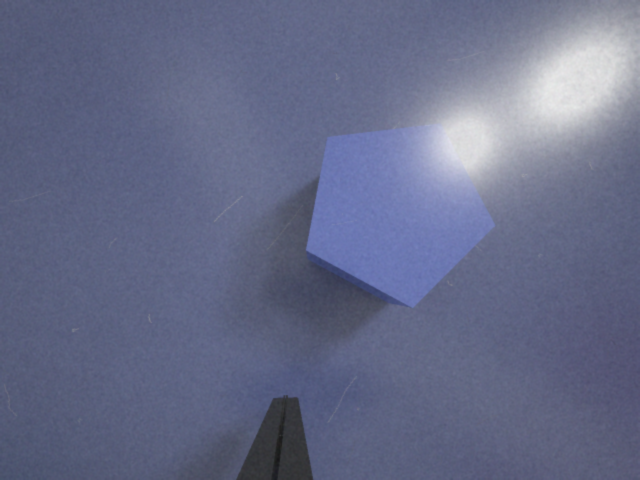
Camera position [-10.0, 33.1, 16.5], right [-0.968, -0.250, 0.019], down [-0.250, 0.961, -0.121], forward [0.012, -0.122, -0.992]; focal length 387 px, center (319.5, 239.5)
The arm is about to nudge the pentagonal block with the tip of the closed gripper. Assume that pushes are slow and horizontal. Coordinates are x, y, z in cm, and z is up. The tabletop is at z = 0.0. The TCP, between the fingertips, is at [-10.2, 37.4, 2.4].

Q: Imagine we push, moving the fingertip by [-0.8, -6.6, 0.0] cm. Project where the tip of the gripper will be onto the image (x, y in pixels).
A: [355, 231]

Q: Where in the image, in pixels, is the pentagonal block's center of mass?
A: [385, 217]

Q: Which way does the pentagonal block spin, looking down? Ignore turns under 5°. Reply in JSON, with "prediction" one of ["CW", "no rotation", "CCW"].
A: {"prediction": "CW"}

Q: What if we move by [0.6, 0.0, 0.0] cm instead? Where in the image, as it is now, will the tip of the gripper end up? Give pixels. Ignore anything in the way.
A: [270, 403]

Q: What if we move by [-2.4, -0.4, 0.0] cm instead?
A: [356, 413]

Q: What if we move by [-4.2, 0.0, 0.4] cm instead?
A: [406, 444]

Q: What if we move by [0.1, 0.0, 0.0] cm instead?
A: [284, 408]

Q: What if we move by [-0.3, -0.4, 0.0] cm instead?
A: [296, 399]
